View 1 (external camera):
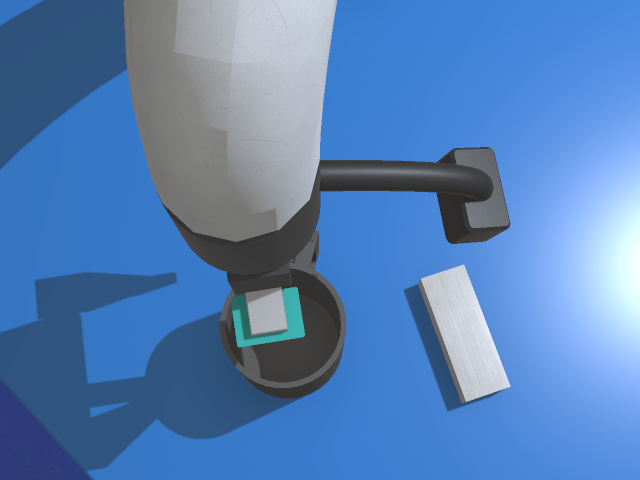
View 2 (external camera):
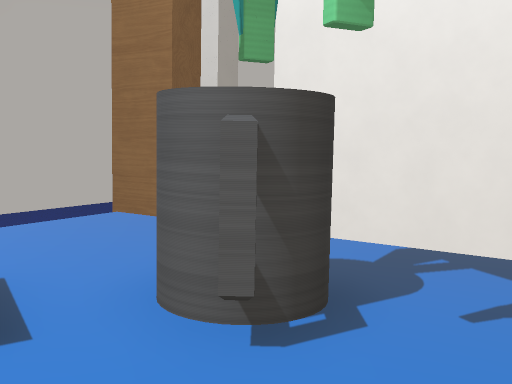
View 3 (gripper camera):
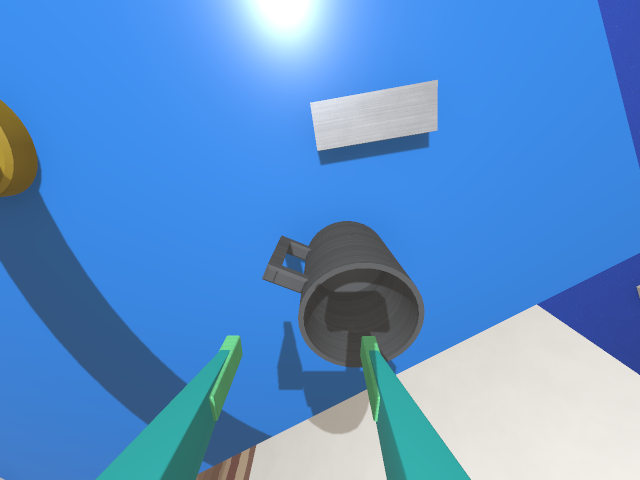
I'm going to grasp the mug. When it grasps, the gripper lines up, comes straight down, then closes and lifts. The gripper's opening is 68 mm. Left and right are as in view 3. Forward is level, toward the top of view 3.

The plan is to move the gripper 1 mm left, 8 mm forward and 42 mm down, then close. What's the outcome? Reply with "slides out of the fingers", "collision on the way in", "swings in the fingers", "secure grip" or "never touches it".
secure grip
